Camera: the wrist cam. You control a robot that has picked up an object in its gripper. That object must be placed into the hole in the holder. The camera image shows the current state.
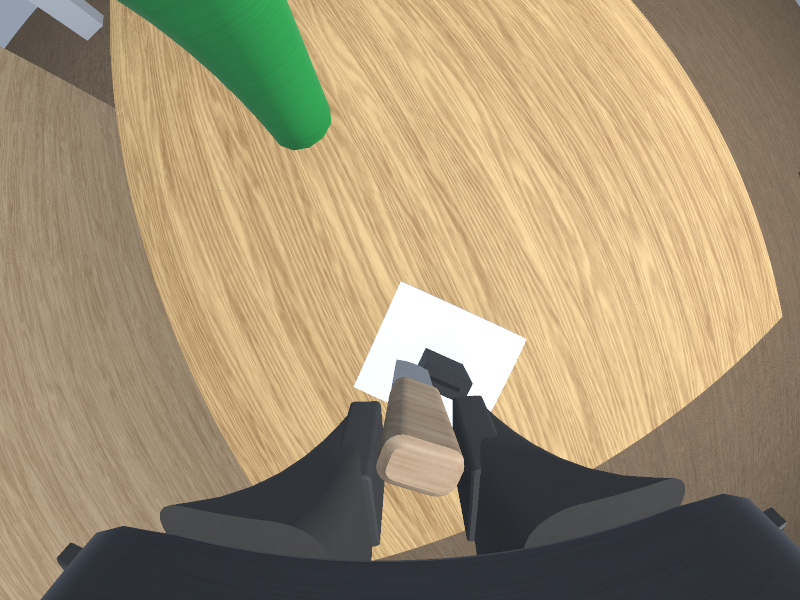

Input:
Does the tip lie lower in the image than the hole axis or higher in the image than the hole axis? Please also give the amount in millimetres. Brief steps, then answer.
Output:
Tip at (411, 363), hole at (444, 384)
Gap along the axis ≈ 11.4 mm
Pushed straight in, it lands at (412, 359)
Its miss has a component of 24.8 px toward the top of the picture
Scale that way ≈ 1.67 px/mm
Offset = 24.8 / 1.67 = 14.9 mm
Answer: 14.9 mm higher
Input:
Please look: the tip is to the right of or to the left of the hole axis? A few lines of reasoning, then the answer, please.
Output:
Tip at (411, 363), hole at (444, 384)
Gap along the axis ≈ 11.4 mm
Pushed straight in, it lands at (412, 359)
Its miss has a component of 32.7 px to the left
Scale that way ≈ 1.73 px/mm
Offset = 32.7 / 1.73 = 18.9 mm
Answer: left
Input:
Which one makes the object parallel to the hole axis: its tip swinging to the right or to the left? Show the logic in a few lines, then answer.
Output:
Tip at (411, 363)
50 mm back along its center line: (413, 384)
If it were straight, that would be at (407, 388)
The difference has a component of 5.8 px to the right
At about 2.45 px/mm, that's 5.8 / 2.45 = 2.4 mm
Its back end leans asin(2.4 / 50) = 3° that way, so its tip points to the left
Answer: right
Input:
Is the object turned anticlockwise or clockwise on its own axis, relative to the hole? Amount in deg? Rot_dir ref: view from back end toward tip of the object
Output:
5° anticlockwise
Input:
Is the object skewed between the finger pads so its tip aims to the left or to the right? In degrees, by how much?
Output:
0°
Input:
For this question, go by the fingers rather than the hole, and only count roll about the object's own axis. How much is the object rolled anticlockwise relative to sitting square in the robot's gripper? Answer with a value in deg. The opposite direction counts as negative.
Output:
-23
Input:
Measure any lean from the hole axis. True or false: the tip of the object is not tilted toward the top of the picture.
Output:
True
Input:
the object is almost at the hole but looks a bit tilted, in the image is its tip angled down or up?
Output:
its tip is angled down.
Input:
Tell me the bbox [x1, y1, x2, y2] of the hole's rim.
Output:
[429, 375, 460, 392]
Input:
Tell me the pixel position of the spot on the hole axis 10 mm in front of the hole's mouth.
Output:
(445, 388)
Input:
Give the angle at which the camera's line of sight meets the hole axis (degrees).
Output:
15
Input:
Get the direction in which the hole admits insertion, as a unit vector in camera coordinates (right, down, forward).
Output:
[0.06, -0.03, 1.00]
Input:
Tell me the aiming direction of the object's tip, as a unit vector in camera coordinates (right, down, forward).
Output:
[0.02, 0.01, 1.00]
